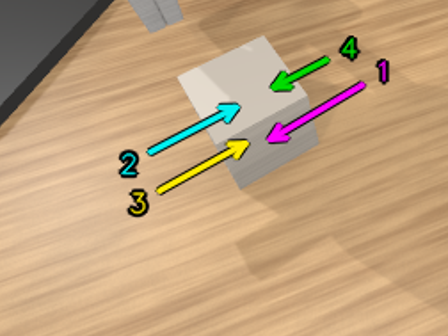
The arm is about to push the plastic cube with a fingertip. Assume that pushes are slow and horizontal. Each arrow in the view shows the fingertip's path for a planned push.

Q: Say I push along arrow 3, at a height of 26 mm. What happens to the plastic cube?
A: It slides, and turns counterclockwise by about 20° (seen from above).
